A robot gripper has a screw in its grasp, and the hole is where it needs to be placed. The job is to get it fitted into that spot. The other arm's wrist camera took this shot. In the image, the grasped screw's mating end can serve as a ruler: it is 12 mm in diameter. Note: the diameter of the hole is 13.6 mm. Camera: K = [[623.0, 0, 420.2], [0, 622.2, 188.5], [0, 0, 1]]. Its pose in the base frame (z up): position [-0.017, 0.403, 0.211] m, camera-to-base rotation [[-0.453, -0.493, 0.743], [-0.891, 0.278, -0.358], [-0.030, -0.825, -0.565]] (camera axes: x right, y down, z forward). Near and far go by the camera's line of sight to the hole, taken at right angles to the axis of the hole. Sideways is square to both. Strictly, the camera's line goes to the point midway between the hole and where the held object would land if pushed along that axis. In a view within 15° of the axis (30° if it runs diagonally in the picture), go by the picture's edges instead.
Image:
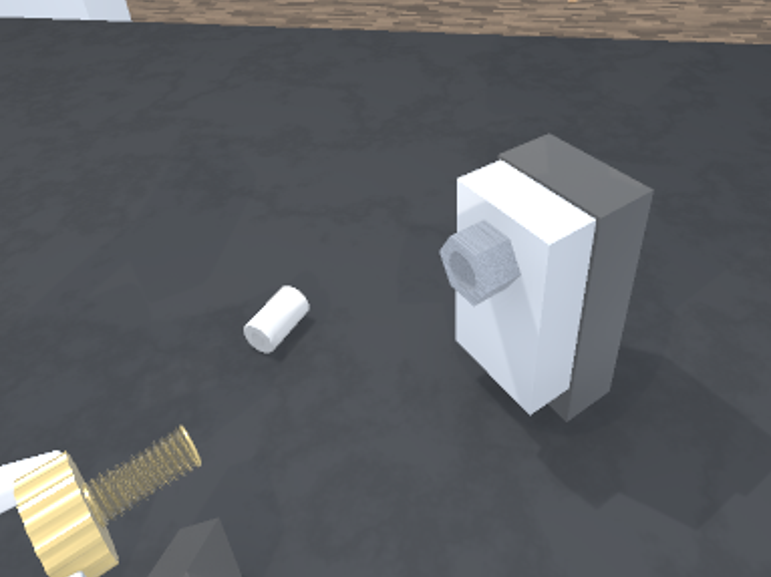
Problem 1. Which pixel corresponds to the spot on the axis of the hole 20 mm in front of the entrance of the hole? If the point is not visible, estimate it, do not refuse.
(409, 298)
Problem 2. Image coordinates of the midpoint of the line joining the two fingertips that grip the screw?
(76, 520)
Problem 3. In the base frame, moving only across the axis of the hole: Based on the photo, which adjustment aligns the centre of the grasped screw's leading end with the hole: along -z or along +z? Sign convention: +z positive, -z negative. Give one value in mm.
10
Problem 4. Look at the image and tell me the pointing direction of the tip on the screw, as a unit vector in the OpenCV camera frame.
[0.77, -0.38, 0.52]
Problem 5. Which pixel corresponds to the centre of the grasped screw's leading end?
(191, 444)
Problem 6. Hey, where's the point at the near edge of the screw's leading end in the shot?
(193, 444)
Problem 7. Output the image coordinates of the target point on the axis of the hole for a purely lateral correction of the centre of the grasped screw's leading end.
(180, 416)
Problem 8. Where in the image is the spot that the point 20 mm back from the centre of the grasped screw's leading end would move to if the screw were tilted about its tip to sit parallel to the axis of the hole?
(110, 488)
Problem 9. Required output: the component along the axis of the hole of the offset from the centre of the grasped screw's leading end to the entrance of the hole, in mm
90 mm
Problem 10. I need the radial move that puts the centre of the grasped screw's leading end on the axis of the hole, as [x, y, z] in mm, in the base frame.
[1.3, 0.2, 10.4]
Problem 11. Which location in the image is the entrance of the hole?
(462, 271)
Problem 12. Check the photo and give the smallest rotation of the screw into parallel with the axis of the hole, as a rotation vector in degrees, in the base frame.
[0, 0, -5]
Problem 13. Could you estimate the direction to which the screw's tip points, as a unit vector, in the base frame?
[0.22, -0.97, 0.00]
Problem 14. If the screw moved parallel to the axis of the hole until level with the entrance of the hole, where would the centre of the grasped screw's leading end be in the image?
(464, 297)
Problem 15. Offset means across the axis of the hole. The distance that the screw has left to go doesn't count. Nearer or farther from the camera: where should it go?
nearer
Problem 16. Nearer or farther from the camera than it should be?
farther
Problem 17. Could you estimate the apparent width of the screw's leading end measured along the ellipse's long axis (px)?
45 px
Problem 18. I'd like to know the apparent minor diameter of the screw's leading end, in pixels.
4 px
